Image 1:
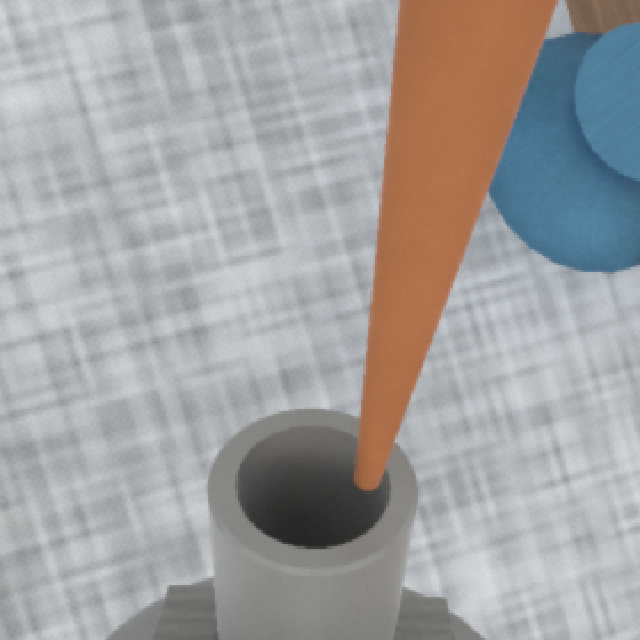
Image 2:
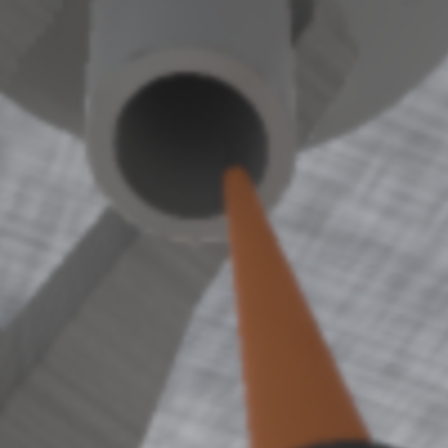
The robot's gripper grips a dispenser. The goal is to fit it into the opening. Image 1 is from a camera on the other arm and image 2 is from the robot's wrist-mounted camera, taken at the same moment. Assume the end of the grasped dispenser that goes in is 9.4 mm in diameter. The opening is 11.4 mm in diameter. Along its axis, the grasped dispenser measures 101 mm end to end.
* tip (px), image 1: (366, 480)
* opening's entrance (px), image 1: (313, 484)
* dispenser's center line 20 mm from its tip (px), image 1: (418, 253)
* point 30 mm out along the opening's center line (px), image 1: (331, 126)
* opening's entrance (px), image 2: (191, 147)
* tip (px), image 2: (236, 179)
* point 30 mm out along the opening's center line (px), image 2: (190, 374)
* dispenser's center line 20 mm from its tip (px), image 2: (275, 321)
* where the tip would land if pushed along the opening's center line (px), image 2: (236, 177)
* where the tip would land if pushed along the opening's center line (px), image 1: (366, 483)

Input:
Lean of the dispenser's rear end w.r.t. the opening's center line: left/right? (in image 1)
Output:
right

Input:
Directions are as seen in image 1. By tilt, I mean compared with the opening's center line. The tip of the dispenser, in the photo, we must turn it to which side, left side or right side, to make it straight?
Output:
right

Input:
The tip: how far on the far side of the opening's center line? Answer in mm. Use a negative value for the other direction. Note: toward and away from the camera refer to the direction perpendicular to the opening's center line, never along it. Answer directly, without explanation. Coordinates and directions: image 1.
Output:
+0.6

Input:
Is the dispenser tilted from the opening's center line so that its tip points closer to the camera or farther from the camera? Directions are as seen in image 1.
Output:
closer
